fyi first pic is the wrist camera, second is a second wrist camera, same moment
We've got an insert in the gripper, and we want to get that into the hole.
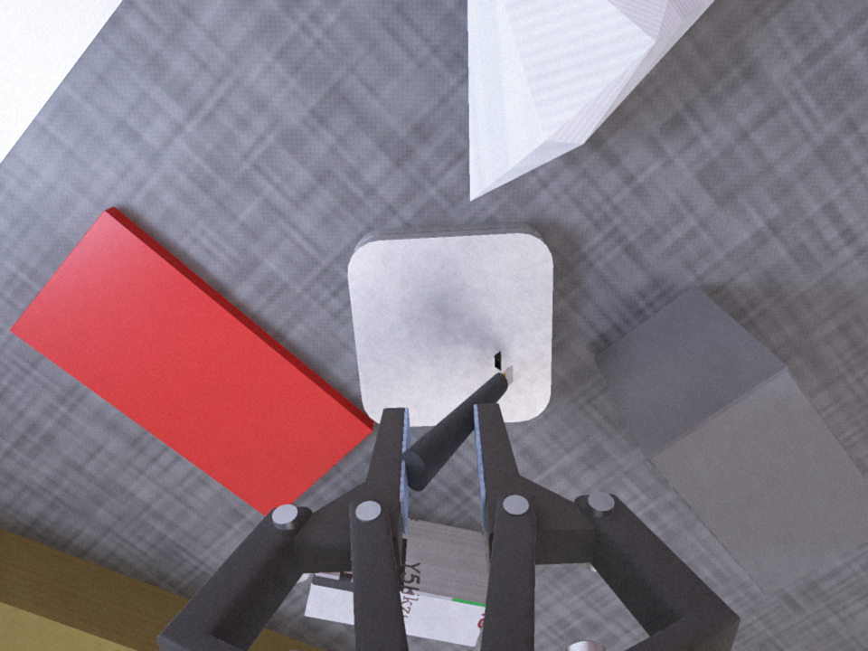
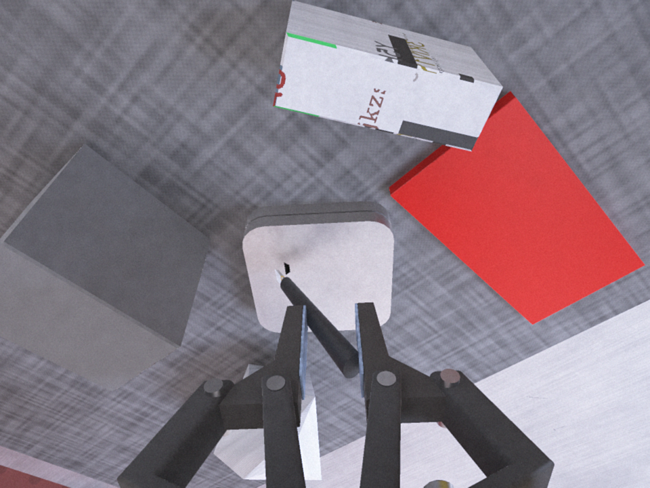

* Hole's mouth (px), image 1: (497, 361)
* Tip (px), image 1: (510, 372)
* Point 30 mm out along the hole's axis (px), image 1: (509, 421)
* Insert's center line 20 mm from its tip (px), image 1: (474, 409)
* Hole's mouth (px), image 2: (287, 268)
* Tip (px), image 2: (277, 273)
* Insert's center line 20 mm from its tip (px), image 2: (306, 308)
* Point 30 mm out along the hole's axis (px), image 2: (282, 335)
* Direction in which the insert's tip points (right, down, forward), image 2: [-0.52, -0.51, 0.69]
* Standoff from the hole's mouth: 4 mm
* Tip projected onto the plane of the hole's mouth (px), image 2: (278, 265)
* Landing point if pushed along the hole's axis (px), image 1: (509, 365)
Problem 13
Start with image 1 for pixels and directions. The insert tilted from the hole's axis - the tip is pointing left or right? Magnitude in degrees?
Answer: 31° right
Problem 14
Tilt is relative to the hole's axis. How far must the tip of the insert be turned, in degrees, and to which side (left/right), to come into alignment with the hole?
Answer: 31 degrees, left
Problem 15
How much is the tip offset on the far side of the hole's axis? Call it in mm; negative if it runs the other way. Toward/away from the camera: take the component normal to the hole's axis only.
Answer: 2
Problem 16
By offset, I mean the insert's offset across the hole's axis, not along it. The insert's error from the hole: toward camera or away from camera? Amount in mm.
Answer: Away from camera, 2 mm.
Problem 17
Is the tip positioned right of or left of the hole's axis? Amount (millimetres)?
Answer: 3 mm right
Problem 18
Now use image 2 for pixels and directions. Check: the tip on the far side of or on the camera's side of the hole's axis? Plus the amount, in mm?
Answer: 1 mm to the camera's side
